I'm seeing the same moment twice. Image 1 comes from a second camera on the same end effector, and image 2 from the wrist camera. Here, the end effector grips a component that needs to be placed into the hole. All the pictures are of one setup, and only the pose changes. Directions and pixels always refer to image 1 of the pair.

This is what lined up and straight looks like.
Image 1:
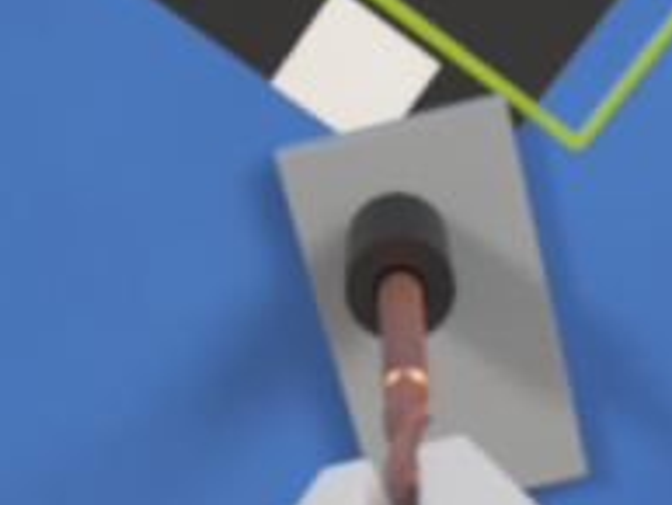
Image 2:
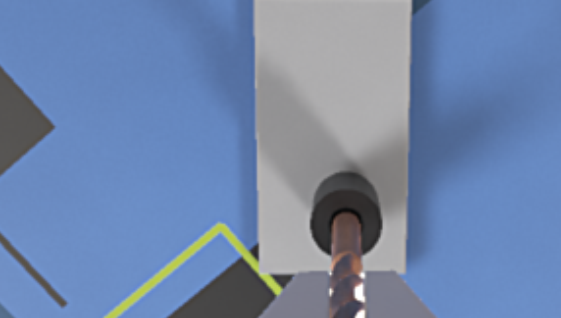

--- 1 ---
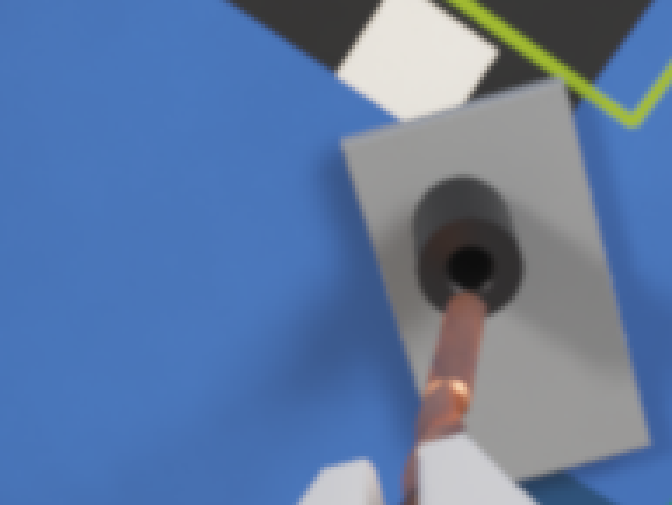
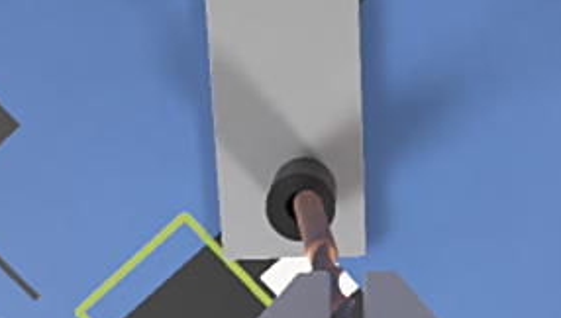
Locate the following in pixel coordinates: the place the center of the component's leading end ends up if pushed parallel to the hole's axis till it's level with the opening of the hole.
(462,290)

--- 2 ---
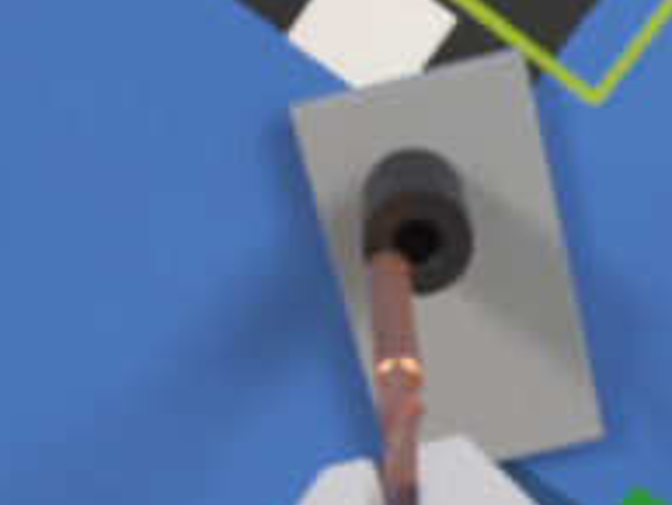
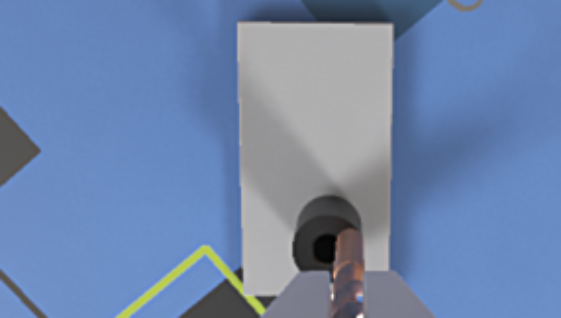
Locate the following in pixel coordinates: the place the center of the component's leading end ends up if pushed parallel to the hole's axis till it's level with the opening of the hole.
(387,266)

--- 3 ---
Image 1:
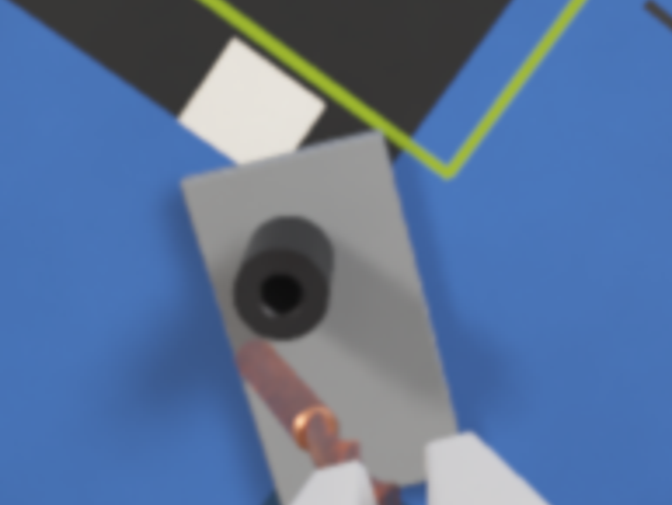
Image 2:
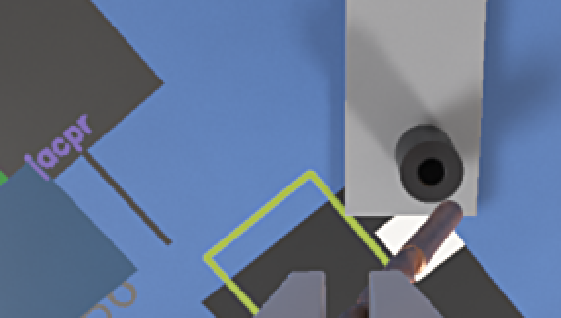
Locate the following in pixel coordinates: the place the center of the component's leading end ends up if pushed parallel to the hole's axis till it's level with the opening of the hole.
(272,290)

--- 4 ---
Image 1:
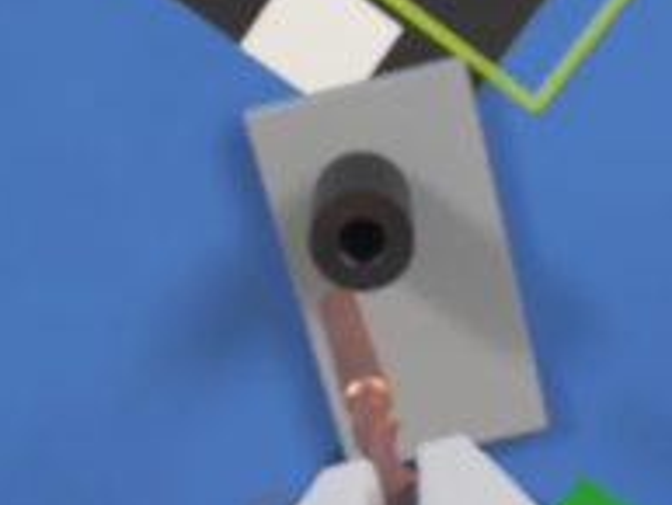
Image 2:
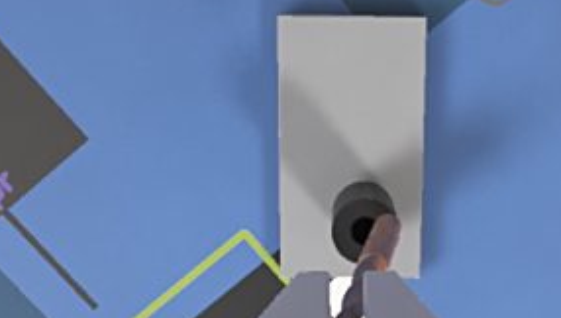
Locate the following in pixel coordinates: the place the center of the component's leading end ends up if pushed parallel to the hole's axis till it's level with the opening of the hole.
(339,276)

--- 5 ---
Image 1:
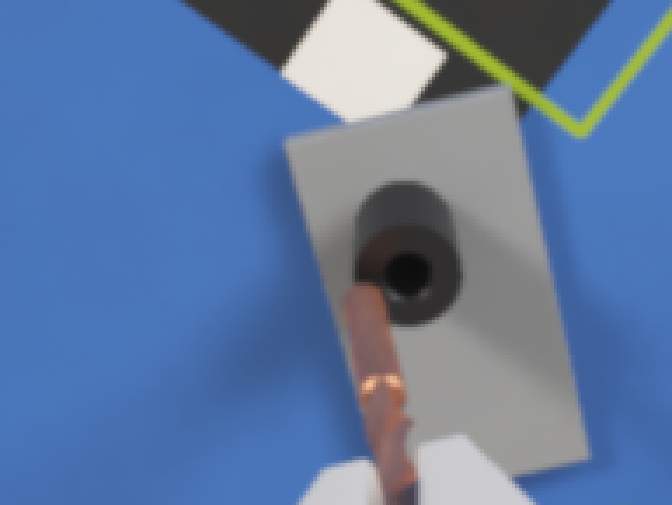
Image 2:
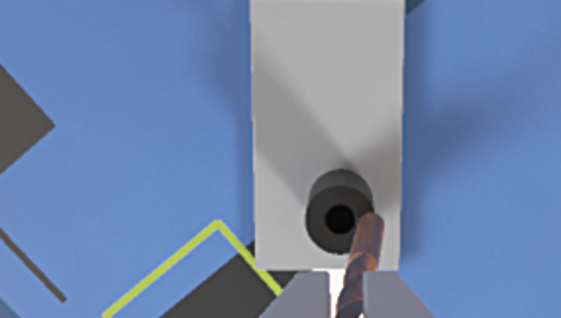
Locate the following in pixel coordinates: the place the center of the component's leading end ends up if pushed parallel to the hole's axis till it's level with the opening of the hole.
(362,288)
